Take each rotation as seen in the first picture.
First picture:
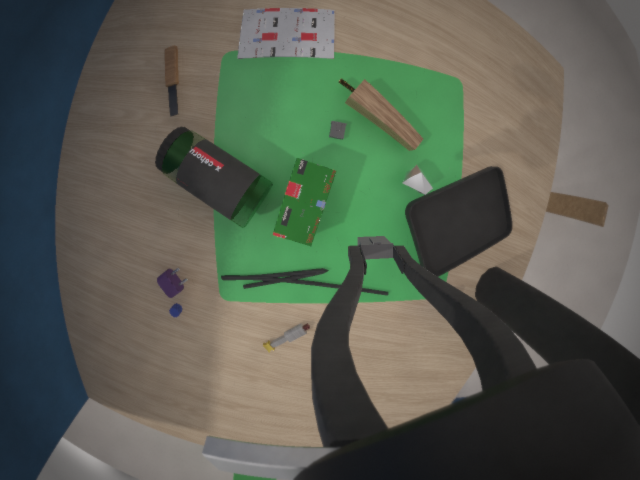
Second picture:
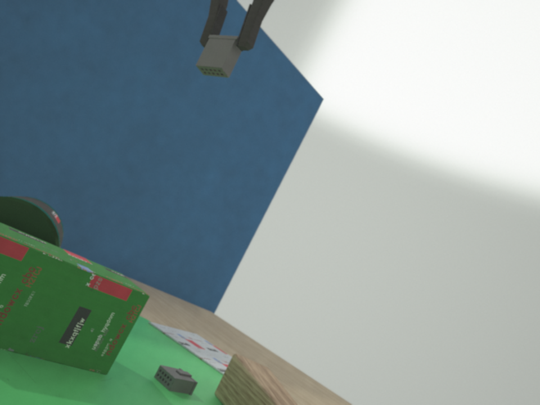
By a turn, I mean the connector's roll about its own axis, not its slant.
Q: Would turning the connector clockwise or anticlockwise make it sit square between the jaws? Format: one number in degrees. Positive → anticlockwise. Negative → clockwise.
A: -2
